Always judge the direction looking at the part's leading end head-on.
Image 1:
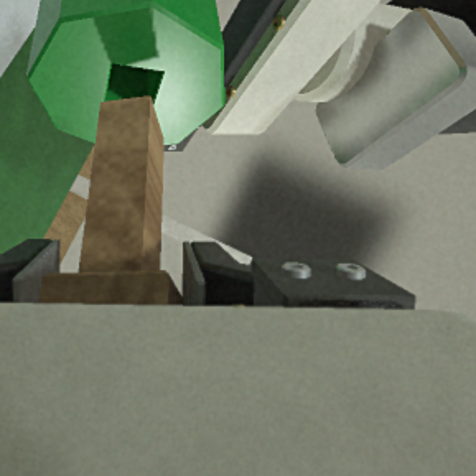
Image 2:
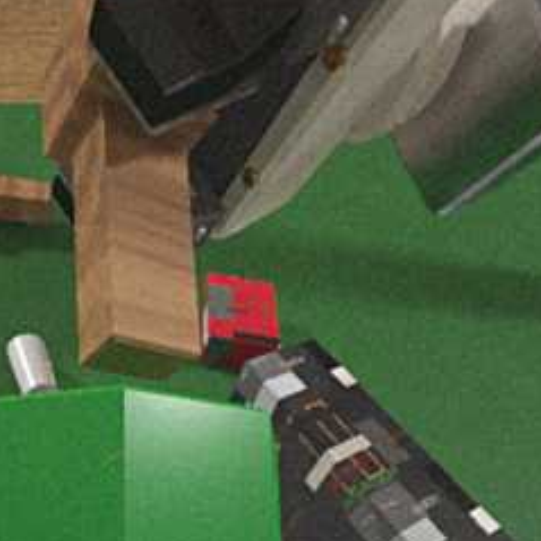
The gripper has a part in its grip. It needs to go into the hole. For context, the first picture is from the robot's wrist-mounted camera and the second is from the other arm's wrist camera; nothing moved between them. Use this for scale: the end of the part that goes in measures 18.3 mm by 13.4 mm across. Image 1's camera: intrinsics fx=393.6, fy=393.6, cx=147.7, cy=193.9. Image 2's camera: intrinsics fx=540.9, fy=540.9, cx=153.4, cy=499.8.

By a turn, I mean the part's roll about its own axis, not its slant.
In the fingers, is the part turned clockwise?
Yes

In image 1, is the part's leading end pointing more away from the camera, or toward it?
Away

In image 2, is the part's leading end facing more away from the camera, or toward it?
Toward

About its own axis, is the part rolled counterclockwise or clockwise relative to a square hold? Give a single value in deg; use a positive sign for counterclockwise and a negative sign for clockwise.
-13
